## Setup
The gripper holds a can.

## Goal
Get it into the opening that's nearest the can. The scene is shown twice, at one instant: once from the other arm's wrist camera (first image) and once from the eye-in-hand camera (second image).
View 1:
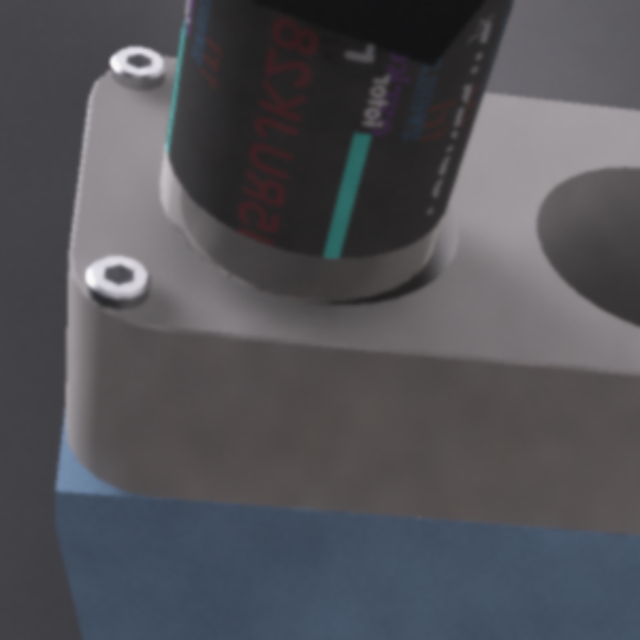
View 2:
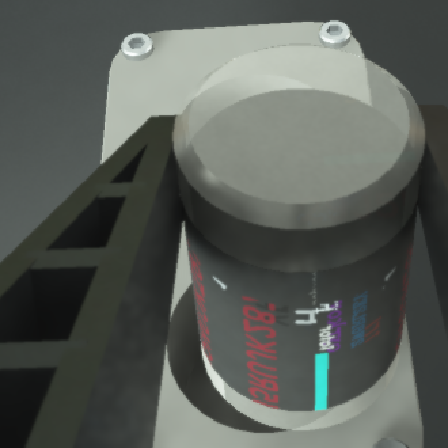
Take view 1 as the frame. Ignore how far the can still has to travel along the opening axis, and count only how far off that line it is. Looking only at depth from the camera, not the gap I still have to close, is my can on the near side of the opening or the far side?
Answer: It's on the near side.
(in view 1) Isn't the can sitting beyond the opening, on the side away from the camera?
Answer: No
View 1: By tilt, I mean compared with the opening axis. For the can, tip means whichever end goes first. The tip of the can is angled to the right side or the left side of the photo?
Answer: It is angled to the left side.
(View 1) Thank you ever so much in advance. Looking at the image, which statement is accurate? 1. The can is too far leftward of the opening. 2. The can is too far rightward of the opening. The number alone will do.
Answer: 1
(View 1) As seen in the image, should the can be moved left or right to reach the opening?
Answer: Right
